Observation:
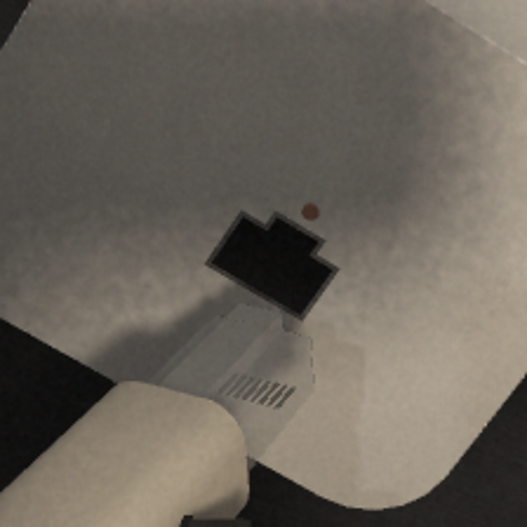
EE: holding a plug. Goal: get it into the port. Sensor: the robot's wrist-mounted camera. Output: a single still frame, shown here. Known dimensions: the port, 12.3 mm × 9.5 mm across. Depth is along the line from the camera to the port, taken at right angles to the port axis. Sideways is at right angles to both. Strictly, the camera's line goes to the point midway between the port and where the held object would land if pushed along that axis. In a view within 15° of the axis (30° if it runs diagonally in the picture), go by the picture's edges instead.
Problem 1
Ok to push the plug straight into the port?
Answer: No. Swing the plug's back end 17° right and 9° toward the camera, pivoting on its tip. Twist it 34° clockwise, as seen from its back end. Shift the plug 3 mm left and 1 mm toward the camera. Then guide it straight in.
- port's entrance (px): [272, 266]
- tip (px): [265, 351]
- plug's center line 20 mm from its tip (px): [148, 478]
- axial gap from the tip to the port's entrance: 14 mm
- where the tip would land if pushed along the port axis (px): [292, 279]
